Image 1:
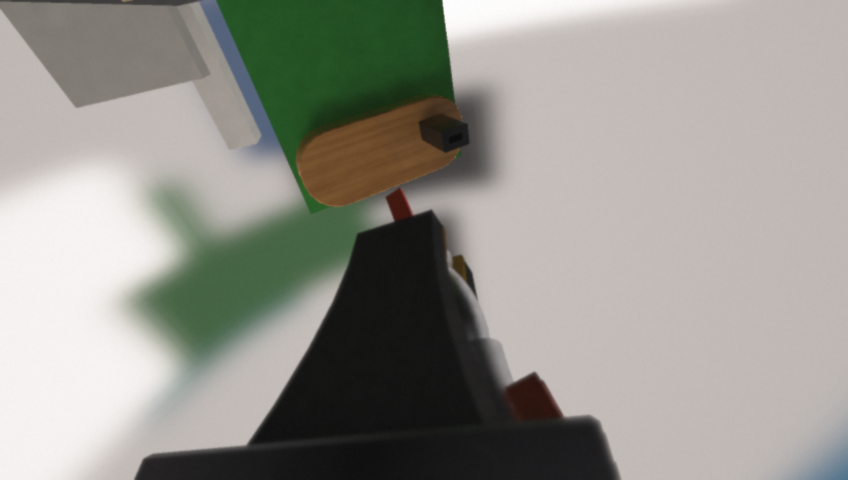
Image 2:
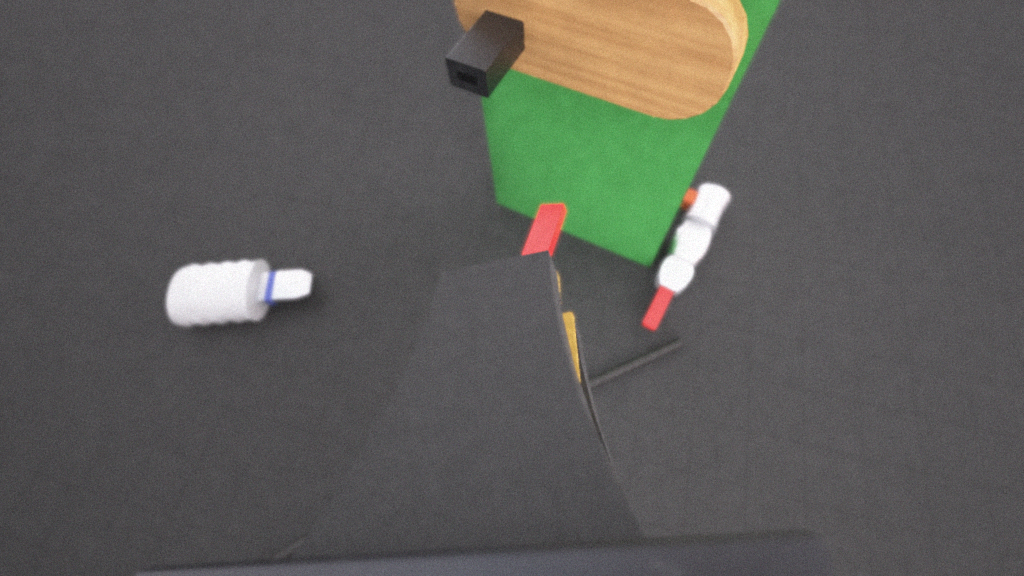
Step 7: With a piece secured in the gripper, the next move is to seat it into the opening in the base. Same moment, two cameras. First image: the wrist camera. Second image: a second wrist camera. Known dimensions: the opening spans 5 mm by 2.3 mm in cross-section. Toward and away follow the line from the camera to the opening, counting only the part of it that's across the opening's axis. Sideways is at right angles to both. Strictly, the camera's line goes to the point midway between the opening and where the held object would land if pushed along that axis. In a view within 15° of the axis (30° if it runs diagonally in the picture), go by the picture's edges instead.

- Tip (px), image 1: [394, 194]
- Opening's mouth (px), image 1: [455, 138]
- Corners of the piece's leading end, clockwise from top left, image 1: [385, 196], [399, 187], [403, 191], [388, 201]
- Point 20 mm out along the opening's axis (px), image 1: [493, 156]
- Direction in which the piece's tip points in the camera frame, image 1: [-0.28, -0.64, 0.71]
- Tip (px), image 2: [553, 207]
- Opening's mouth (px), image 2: [467, 78]
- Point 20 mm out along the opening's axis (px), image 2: [414, 145]
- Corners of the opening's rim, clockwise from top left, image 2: [456, 70], [476, 77], [478, 86], [458, 79]
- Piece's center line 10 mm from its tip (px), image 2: [538, 249]
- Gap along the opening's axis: 20.6 mm
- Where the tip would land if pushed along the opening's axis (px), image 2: [600, 128]
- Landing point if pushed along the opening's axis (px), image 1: [368, 168]
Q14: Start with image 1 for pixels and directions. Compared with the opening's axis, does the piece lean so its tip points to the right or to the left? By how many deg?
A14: Right, 9 deg
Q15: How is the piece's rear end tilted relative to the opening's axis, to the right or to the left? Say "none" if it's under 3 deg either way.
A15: Left
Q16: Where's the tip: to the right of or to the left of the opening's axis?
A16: Left
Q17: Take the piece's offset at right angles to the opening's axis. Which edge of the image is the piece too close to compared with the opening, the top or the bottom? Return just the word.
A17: bottom
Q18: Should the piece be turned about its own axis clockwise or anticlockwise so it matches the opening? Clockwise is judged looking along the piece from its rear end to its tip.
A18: Clockwise
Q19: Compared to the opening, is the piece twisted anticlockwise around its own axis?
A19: Yes
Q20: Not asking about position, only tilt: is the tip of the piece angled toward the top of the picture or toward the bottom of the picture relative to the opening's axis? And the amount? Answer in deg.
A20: Up, 11 deg
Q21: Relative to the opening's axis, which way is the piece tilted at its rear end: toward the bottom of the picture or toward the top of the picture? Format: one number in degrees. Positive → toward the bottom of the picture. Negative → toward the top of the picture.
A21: 11
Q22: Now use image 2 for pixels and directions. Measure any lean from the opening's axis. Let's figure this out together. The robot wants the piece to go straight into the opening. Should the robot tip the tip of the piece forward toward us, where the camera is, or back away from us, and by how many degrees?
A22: Forward toward us, 13 degrees.
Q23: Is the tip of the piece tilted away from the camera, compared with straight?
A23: Yes
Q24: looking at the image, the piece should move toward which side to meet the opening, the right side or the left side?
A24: the left side
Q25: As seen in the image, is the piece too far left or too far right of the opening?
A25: Too far right
